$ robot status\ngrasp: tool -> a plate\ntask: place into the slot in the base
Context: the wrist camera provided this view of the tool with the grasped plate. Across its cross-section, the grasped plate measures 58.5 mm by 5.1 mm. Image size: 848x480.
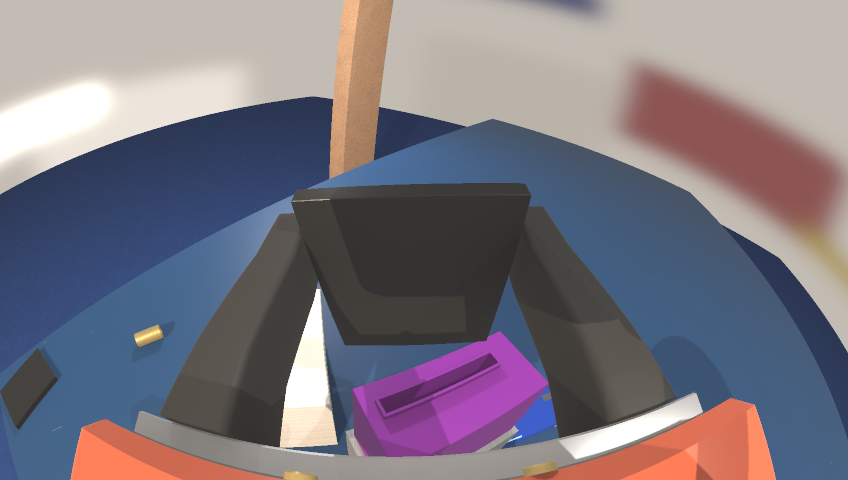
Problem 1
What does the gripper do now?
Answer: Tilt the plate's tail end 5° right and 14° away from the camera, pivoting on its lower end. Turn it 27° counterclockwise, as seen from its tail end. Move the plate 16.8 mm right and 3.5 mm towards the camera. Then push it straight in.
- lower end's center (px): (415, 339)
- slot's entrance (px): (444, 381)
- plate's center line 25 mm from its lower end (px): (414, 306)
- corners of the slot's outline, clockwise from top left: (378, 399), (489, 352), (498, 362), (386, 413)
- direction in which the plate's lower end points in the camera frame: [0.01, 0.73, 0.68]

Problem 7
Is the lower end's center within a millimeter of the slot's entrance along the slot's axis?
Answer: no
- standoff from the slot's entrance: 18.8 mm
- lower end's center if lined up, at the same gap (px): (453, 357)
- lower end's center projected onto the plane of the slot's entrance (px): (409, 365)
